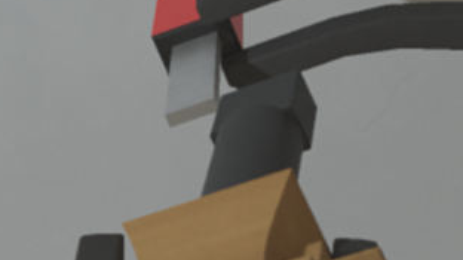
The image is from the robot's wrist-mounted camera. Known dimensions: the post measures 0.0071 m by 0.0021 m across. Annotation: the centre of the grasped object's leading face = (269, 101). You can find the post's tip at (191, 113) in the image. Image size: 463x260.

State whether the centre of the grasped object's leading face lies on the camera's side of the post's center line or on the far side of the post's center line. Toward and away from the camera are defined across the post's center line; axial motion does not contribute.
camera's side
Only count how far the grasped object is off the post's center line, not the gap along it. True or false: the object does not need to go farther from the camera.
False
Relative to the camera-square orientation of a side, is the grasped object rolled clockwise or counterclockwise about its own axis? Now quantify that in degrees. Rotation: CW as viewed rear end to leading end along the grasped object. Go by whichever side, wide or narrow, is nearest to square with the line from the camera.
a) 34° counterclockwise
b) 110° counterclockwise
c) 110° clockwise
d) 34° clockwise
a
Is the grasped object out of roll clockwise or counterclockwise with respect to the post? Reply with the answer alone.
counterclockwise
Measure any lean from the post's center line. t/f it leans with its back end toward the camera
false
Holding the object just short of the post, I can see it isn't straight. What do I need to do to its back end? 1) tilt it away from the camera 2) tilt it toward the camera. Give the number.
2
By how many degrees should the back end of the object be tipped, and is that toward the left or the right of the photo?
7°, toward the right.
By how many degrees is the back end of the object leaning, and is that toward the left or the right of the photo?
7°, toward the left.
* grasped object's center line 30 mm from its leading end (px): (242, 224)
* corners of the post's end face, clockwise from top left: (164, 115), (213, 98), (218, 111), (170, 128)
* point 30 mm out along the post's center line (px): (182, 225)
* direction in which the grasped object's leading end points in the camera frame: [0.12, -0.42, 0.90]
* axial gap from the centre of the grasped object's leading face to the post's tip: 4.1 mm
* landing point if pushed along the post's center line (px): (268, 88)
